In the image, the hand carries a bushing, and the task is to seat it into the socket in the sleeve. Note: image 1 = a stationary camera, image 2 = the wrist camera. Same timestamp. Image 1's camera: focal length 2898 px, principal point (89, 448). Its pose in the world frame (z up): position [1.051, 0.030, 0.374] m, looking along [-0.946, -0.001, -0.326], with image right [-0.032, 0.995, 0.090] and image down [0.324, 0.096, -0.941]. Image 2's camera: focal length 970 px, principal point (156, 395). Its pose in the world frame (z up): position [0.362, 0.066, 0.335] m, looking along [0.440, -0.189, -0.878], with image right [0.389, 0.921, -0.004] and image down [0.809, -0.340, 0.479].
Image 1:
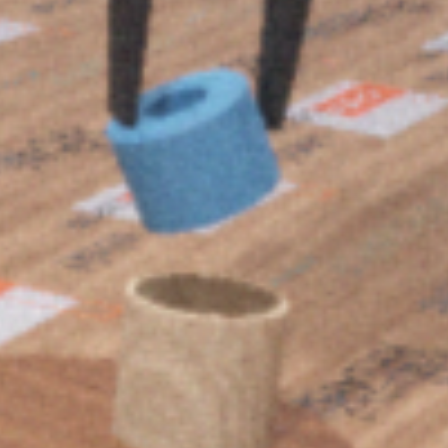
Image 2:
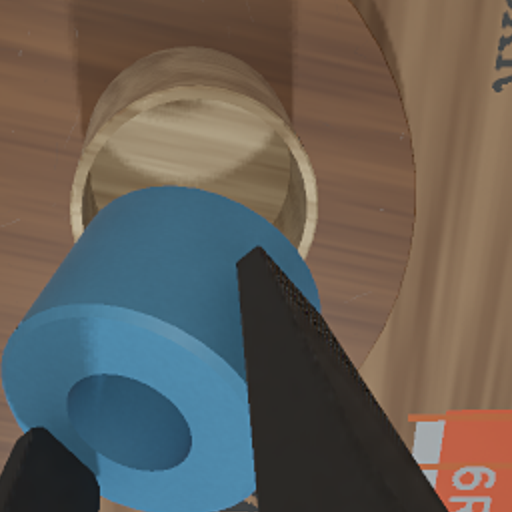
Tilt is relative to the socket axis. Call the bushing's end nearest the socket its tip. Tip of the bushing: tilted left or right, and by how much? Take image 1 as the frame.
Right by 25°

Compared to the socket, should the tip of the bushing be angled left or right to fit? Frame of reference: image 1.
Left.

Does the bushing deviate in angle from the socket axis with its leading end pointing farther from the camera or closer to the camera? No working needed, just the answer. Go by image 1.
Farther

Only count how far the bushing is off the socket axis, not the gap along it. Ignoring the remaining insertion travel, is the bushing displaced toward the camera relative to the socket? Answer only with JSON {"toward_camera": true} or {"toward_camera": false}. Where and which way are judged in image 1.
{"toward_camera": true}

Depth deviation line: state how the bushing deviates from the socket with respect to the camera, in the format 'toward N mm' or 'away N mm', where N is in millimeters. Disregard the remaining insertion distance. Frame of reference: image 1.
toward 3 mm
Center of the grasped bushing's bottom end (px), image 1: (210, 197)
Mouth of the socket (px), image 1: (207, 295)
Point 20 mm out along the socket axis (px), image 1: (216, 211)
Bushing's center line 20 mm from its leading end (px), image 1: (180, 119)
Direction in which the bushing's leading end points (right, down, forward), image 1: [0.35, 0.84, 0.41]
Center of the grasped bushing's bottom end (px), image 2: (195, 297)
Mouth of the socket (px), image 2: (194, 214)
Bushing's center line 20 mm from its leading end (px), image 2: (141, 400)
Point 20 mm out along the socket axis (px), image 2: (198, 261)
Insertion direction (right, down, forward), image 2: [0.00, -0.48, 0.88]
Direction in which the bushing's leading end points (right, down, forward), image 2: [0.35, -0.68, 0.65]
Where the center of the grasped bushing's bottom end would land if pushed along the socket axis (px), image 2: (190, 236)
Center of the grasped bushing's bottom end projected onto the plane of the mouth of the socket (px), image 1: (200, 298)

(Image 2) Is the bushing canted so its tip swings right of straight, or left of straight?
Right
